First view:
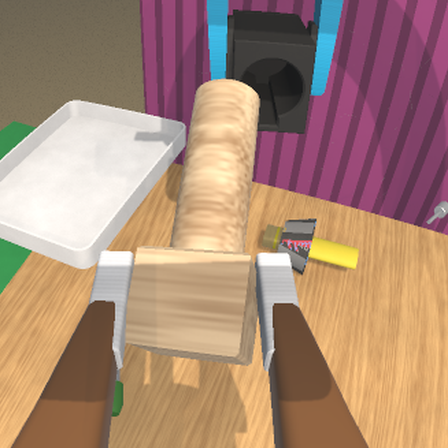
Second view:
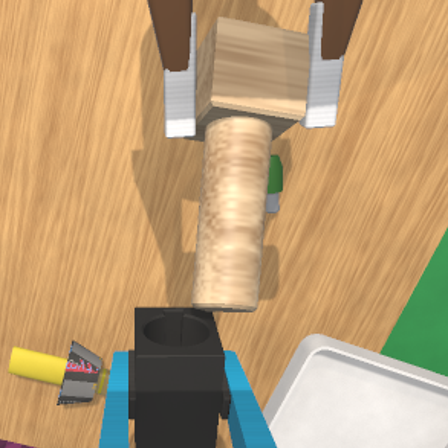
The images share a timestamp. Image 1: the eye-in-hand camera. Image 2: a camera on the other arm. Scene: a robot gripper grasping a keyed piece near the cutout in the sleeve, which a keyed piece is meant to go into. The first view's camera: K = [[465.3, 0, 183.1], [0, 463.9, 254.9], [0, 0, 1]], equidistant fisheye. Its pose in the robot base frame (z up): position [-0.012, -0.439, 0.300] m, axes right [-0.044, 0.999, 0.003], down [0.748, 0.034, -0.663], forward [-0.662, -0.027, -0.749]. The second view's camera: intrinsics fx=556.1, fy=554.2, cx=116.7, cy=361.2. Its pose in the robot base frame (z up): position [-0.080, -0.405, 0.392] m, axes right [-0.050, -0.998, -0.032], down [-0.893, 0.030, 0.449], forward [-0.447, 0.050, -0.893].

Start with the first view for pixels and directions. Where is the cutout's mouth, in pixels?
[271, 89]
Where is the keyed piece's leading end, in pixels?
[227, 96]
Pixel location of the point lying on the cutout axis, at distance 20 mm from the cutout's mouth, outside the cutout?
[277, 114]
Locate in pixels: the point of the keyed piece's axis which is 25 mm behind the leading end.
[218, 163]
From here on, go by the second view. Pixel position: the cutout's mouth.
[176, 329]
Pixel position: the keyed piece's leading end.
[223, 309]
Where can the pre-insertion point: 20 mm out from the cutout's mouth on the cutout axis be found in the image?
[179, 271]
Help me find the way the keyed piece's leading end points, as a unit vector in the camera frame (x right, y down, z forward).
[-0.08, 1.00, 0.03]
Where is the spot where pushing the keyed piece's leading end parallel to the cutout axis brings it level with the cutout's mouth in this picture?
[221, 327]
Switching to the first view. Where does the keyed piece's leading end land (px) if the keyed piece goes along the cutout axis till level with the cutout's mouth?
[227, 88]
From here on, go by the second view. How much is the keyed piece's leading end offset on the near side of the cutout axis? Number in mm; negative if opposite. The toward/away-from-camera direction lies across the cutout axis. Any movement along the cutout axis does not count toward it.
-3
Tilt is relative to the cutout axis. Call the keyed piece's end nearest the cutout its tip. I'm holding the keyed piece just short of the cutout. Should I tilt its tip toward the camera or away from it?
Away from the camera.
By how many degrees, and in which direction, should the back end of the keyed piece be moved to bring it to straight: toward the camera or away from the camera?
31°, toward the camera
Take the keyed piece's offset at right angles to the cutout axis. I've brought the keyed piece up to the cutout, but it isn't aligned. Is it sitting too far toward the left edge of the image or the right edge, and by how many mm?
The right edge, 14 mm
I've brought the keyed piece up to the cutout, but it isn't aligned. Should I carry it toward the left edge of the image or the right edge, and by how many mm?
The left edge, 14 mm
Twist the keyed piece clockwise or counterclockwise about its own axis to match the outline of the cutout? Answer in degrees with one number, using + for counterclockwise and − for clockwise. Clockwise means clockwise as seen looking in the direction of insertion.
-10
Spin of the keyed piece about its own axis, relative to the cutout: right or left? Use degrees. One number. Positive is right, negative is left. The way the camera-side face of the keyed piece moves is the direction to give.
10
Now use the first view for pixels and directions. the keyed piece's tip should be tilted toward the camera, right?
no
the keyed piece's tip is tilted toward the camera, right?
yes
